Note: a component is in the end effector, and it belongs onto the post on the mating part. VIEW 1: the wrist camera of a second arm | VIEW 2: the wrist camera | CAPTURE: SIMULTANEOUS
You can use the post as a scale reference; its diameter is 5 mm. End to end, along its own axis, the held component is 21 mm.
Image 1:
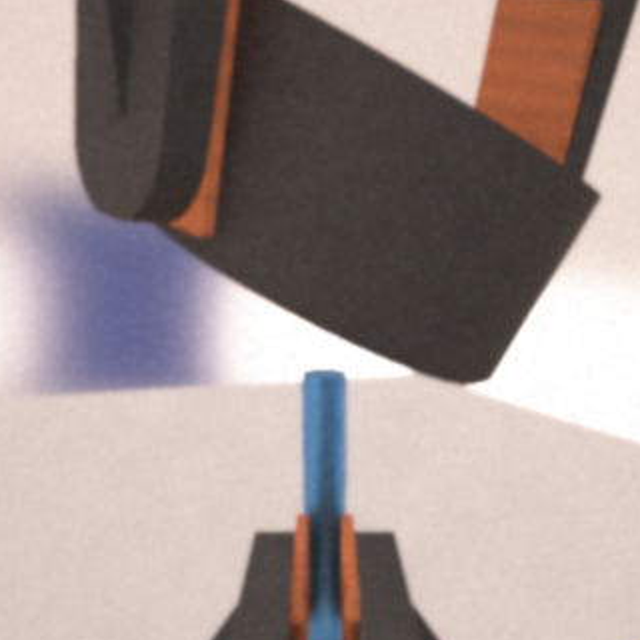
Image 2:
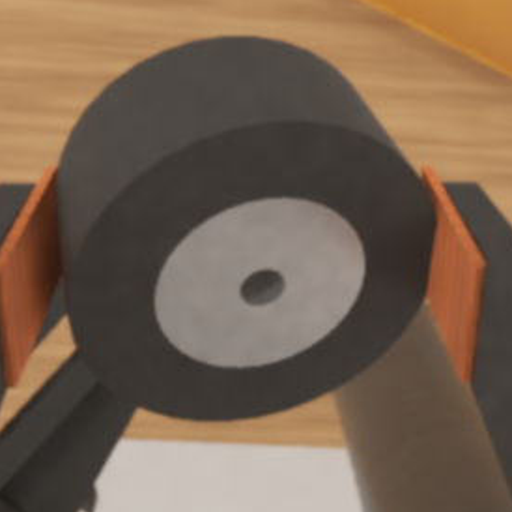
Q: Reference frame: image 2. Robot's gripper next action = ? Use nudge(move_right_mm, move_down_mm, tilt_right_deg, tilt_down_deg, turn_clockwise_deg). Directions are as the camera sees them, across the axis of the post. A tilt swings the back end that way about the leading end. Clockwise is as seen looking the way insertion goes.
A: nudge(1.5, 0.0, -18, -20, 0)
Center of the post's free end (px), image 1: [324, 372]
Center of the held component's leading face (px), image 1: [313, 283]
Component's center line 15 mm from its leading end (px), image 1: [382, 147]
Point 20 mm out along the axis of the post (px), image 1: [323, 179]
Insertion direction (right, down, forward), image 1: [-0.01, 0.93, 0.37]
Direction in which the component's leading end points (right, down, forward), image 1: [-0.47, 0.81, 0.35]
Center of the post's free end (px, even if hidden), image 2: [239, 166]
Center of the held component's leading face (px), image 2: [221, 183]
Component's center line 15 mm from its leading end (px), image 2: [249, 253]
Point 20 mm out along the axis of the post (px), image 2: [224, 204]
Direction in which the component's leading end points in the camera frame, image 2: [-0.27, -0.54, 0.80]
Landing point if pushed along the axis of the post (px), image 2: [229, 166]
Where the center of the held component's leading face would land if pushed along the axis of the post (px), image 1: [314, 374]
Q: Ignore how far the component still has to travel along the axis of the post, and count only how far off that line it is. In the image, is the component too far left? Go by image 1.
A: Yes
